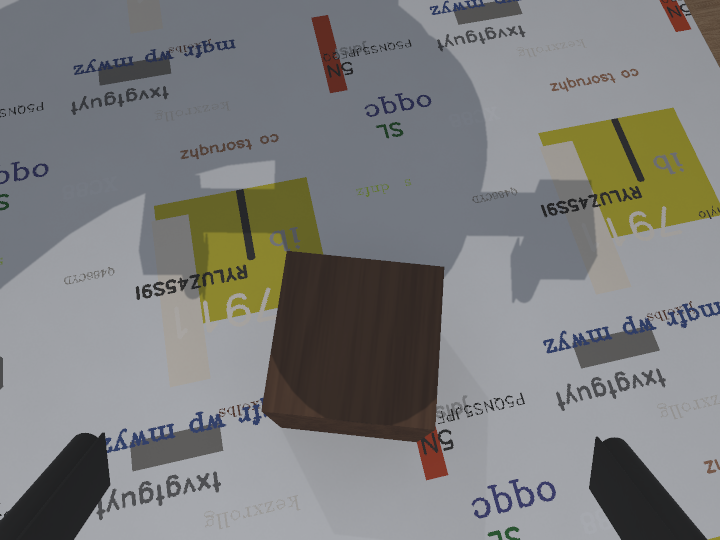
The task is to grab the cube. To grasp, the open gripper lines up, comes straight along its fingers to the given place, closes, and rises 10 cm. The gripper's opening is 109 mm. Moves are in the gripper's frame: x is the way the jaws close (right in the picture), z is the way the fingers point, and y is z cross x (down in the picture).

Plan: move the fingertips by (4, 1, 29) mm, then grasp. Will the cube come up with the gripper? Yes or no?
No

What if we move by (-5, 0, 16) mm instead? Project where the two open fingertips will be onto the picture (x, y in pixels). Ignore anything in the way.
(113, 423) and (547, 426)

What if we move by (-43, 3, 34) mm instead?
(4, 398) and (390, 401)

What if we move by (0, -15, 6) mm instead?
(112, 383) and (589, 388)

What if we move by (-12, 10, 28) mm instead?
(111, 433) and (506, 436)

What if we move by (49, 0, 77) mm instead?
(337, 335) and (644, 339)

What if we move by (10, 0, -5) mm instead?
(145, 473) and (648, 477)

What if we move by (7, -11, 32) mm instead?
(177, 357) and (575, 361)
